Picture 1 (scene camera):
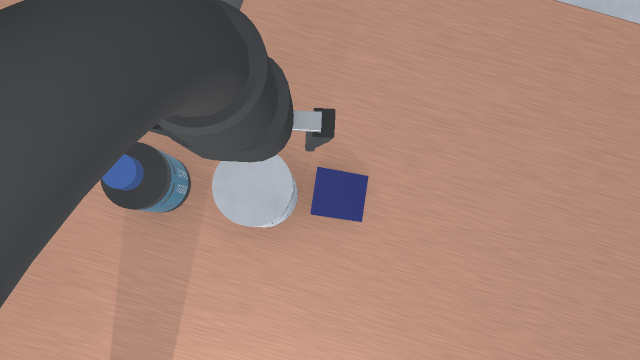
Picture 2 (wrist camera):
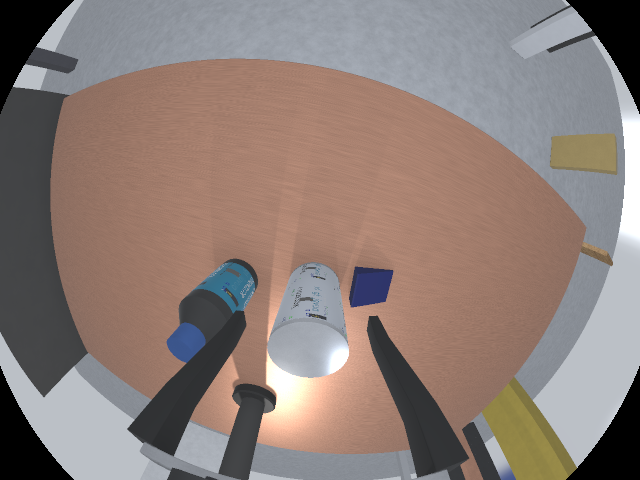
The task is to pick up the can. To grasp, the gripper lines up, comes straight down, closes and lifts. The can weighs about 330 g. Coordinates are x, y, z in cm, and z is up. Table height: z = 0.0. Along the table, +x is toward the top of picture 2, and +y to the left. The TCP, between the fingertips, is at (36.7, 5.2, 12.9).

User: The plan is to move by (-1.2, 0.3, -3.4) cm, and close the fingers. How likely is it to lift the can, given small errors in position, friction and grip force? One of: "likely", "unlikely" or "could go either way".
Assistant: could go either way
